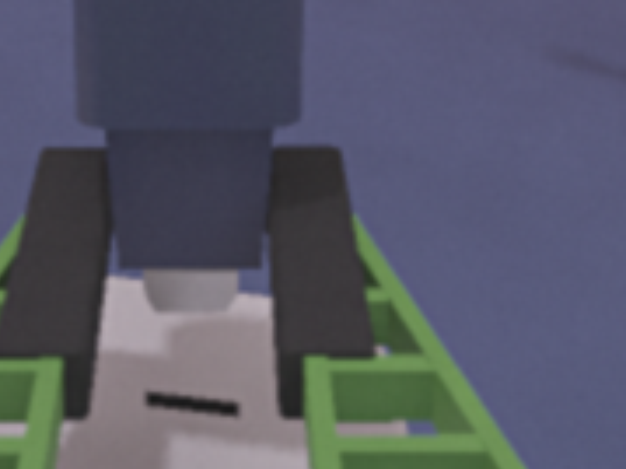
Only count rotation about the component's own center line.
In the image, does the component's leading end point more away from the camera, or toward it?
Away

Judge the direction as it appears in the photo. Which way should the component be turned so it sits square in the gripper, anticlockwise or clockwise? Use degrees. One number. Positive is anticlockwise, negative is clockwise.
0
